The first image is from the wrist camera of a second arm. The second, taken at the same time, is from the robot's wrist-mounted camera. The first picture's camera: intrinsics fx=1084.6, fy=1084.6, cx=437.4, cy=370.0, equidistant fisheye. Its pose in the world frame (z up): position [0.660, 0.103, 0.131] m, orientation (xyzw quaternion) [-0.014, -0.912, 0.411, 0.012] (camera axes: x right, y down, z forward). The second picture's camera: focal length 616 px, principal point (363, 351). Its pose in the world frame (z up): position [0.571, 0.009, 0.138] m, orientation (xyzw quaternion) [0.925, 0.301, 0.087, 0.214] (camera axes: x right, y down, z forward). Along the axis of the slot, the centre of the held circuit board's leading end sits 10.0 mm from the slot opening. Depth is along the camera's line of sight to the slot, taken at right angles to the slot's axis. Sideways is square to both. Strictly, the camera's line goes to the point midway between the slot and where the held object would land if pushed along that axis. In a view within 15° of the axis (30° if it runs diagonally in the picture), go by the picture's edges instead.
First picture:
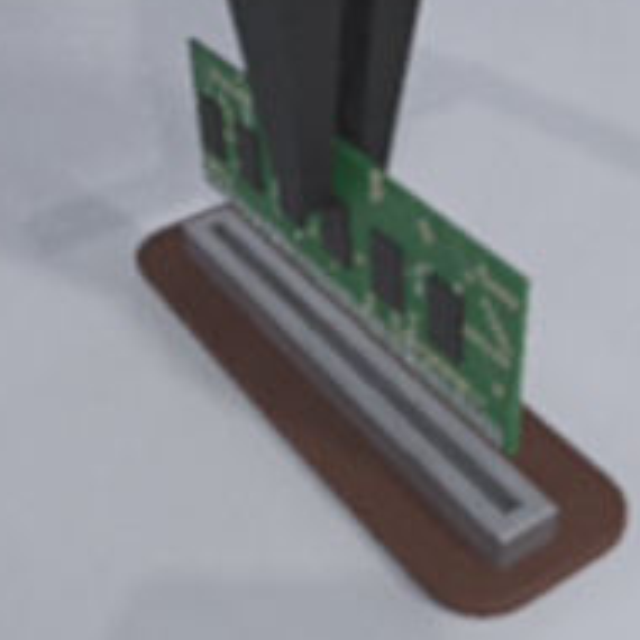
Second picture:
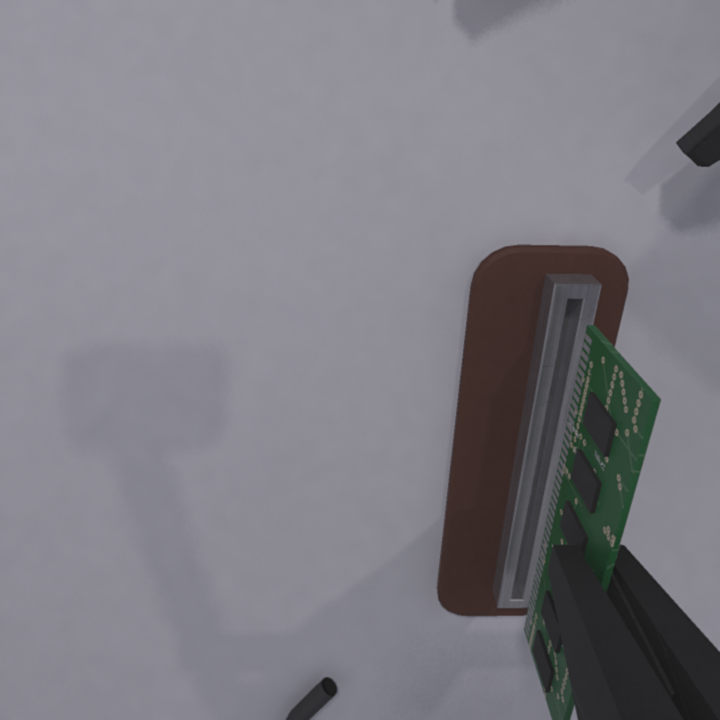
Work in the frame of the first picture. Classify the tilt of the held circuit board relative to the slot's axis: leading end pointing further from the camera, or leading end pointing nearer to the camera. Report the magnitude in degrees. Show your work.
If it were straight, the held circuit board would be seen about 53° from end-on
It's seen about 53° from end-on
Its back end leans 53 - 53 = 0°
Final answer: 0 degrees
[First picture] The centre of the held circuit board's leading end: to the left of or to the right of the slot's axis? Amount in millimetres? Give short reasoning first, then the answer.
Leading end at (333, 294), slot at (338, 342)
Gap along the axis ≈ 10.0 mm
Pushed straight in, it lands at (336, 340)
Its miss has a component of 1.8 px to the left
Scale that way ≈ 5.8 px/mm
Offset = 1.8 / 5.8 = 0.3 mm
Final answer: 0.3 mm left
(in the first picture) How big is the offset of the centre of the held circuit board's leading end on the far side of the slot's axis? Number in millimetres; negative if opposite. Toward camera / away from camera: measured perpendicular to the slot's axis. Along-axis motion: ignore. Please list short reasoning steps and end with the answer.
The first picture: leading end at (333, 294), slot at (338, 342)
The second picture: leading end at (553, 497), slot at (542, 469)
Let g be the gap along the axis, d the offset away from the first picture's camera, and s the offset to the right in the first picture
s ≈ -0.3 mm
In the first picture it looks 8.1 mm out along the axis: 0.77 g + 0.64 d = 8.1
In the second picture it looks -0.4 mm across the axis (right is positive): -0.86 d - 0.51 s = -0.4
Solving: g = 10.0 mm, d = 0.6 mm
Final answer: 0.6
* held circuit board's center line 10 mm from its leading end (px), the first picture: (330, 244)
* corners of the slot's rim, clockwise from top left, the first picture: (206, 225), (221, 219), (521, 501), (503, 512)
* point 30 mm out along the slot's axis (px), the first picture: (330, 194)
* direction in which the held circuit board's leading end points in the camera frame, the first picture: [-0.01, 0.75, 0.66]
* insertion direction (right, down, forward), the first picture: [-0.01, 0.75, 0.66]
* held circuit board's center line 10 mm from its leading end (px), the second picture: (567, 526)
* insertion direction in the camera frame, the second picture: [-0.03, -0.45, 0.89]
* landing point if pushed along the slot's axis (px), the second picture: (542, 471)
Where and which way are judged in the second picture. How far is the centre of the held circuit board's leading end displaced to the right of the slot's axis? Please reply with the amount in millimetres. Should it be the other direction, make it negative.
-0.4
